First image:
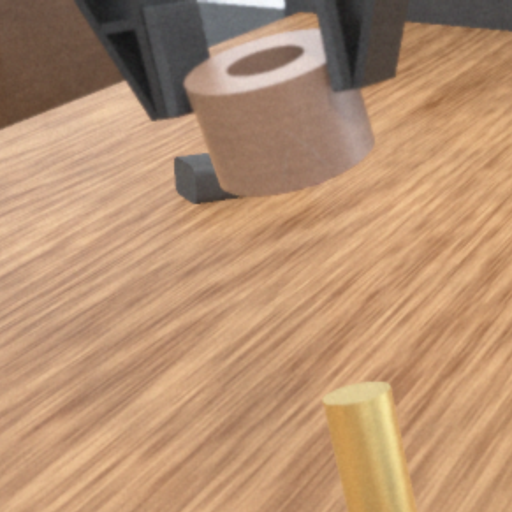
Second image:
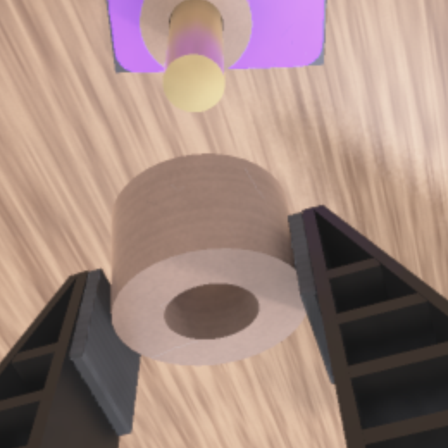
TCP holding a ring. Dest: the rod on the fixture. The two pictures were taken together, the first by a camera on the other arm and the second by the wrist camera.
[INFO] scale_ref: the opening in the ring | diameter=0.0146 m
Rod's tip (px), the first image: [356, 393]
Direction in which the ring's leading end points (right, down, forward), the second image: [-0.12, -0.73, 0.67]
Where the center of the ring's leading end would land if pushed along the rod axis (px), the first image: [350, 400]
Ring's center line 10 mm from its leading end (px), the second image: [206, 263]
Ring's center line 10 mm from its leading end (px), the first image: [281, 110]
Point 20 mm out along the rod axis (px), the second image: [192, 124]
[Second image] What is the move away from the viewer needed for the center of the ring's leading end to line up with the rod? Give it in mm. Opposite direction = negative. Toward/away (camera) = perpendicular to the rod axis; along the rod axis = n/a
-3.9
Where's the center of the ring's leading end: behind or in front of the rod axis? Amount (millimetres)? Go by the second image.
3.9 mm behind
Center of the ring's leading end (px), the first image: [297, 160]
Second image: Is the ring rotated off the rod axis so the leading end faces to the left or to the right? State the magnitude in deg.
6° left
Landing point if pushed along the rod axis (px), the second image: [202, 100]
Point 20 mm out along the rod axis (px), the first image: [335, 296]
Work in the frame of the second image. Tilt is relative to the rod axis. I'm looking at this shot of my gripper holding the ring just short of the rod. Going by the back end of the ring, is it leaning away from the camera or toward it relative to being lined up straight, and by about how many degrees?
Away from the camera, 13°
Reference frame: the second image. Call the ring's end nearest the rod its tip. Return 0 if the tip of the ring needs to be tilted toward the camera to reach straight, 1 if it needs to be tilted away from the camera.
1
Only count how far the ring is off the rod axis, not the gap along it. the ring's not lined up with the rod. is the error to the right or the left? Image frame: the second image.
to the right
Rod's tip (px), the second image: [193, 84]
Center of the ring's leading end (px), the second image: [200, 218]
